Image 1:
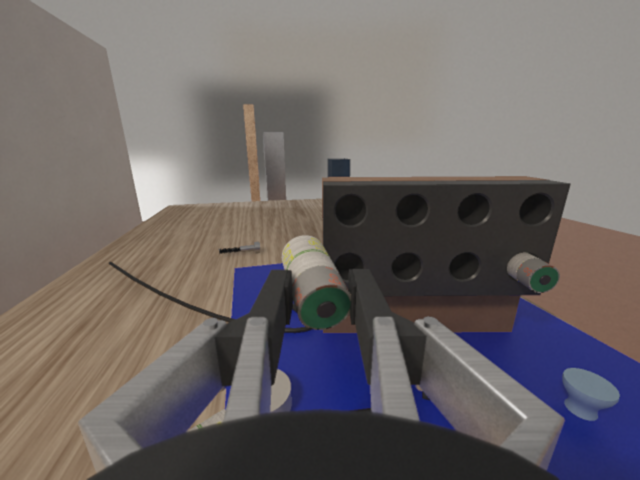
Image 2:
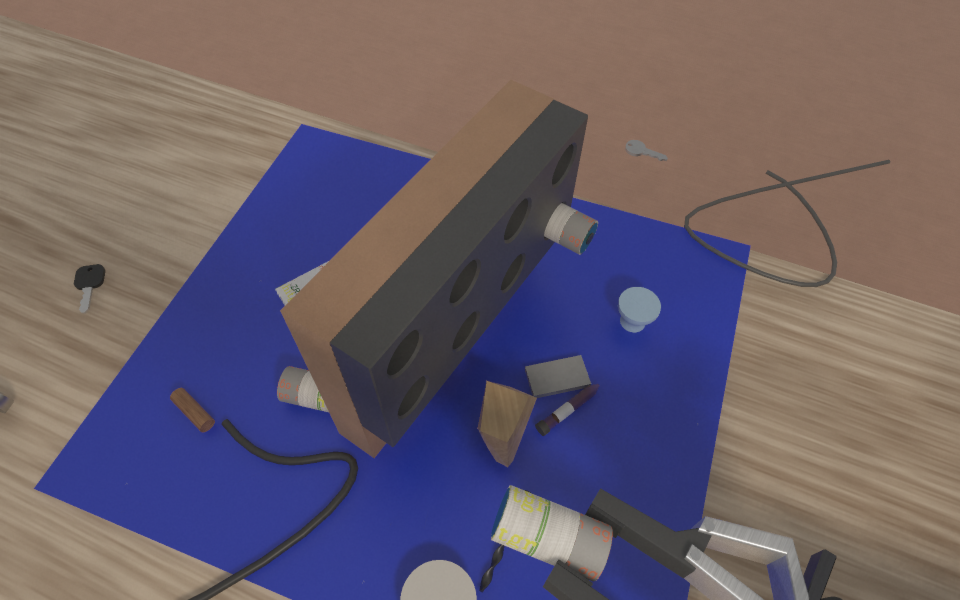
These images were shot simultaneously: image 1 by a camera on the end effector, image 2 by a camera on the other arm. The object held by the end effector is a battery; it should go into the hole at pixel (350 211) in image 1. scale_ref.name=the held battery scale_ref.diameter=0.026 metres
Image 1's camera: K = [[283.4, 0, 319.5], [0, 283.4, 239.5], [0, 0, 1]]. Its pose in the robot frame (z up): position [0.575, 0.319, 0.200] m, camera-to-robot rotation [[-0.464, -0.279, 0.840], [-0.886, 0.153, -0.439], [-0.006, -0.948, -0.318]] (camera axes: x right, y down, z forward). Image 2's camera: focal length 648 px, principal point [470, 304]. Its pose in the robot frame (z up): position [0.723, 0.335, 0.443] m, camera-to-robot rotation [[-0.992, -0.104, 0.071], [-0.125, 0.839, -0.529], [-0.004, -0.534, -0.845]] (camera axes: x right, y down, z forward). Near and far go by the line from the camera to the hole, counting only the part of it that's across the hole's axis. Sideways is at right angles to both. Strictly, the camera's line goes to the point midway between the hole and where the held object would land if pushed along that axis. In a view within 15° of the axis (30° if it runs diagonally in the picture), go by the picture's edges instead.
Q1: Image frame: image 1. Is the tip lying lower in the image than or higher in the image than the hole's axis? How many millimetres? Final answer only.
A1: 8 mm lower
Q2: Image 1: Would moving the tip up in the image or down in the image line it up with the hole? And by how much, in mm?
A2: 8 mm up
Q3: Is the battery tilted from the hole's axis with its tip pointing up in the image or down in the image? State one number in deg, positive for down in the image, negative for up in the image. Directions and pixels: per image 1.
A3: -9
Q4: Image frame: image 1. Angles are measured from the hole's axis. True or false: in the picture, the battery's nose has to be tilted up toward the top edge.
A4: False
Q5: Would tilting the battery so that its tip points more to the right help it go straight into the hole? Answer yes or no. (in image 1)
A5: yes
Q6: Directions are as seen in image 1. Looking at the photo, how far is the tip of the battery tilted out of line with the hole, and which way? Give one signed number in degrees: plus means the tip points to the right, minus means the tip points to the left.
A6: -15°
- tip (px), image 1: [303, 254]
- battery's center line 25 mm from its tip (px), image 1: [312, 277]
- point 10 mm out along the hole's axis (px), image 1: [352, 213]
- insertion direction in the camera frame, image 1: [0.00, -0.32, 0.95]
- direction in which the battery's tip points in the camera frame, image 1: [-0.26, -0.45, 0.86]
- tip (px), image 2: [500, 511]
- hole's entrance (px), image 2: [405, 354]
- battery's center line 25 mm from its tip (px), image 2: [550, 532]
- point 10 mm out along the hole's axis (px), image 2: [420, 364]
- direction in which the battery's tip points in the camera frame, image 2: [-0.93, -0.36, 0.05]
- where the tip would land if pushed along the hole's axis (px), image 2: [361, 415]
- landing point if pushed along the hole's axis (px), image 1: [308, 219]
